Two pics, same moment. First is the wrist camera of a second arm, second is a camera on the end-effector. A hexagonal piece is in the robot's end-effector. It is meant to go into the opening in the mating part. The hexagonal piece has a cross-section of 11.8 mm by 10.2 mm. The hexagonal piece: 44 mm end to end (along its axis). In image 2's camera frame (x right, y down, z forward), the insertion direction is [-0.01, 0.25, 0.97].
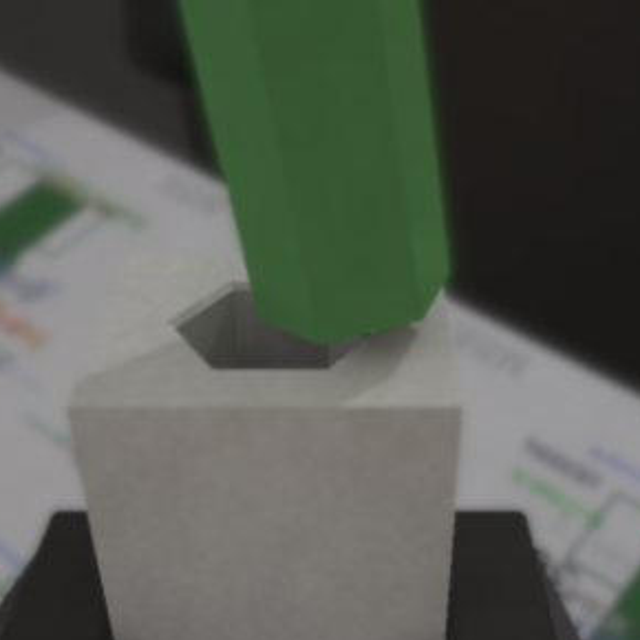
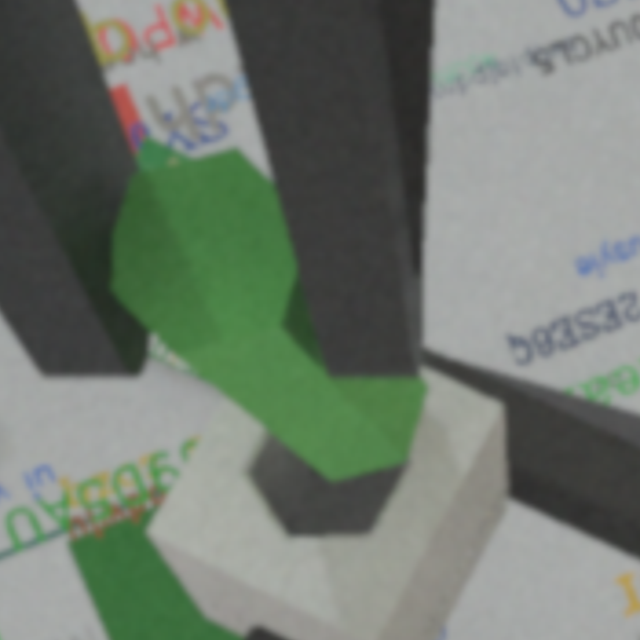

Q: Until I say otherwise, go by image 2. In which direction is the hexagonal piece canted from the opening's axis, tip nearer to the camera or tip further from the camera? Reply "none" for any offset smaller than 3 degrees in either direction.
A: further
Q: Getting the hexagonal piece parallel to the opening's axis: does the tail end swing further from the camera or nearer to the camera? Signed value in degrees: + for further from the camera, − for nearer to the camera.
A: 6
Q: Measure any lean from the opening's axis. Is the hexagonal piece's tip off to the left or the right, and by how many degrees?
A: The right, 7°
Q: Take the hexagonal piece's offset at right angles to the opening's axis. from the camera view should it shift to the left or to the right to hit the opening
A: to the left
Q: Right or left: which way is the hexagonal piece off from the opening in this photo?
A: It's off to the right.
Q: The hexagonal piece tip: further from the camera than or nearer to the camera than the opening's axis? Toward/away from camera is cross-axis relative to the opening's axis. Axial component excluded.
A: further
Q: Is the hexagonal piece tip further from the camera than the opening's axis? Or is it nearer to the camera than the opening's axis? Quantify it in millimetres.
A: 3.5 mm further
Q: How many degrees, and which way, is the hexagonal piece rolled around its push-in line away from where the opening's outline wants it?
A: 11° counterclockwise.
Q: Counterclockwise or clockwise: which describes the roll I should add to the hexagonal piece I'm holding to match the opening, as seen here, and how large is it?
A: Clockwise, 11°.
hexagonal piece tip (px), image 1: x=355, y=296
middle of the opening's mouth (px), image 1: x=275, y=322
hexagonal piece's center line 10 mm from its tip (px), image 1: x=323, y=124
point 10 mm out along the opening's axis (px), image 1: x=266, y=154
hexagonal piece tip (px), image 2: x=354, y=406
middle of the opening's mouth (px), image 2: x=326, y=468
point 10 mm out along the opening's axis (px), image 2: x=312, y=425
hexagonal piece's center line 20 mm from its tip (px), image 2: x=299, y=348
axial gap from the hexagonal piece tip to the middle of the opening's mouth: 1.7 mm
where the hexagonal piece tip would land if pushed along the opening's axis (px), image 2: x=356, y=414
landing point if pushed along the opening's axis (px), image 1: x=355, y=321
